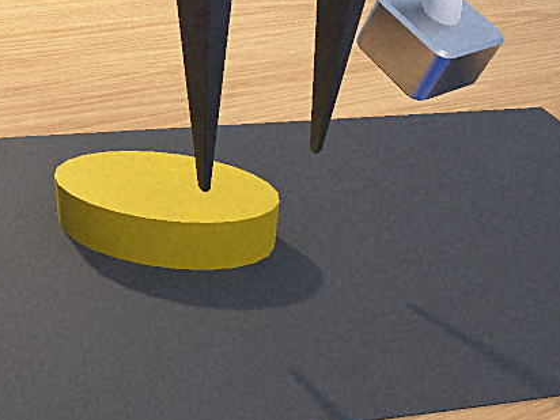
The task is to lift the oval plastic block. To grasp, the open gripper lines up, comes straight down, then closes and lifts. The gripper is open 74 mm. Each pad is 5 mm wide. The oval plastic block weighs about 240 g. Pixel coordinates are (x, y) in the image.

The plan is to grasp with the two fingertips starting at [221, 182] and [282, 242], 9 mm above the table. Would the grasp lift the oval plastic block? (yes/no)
no
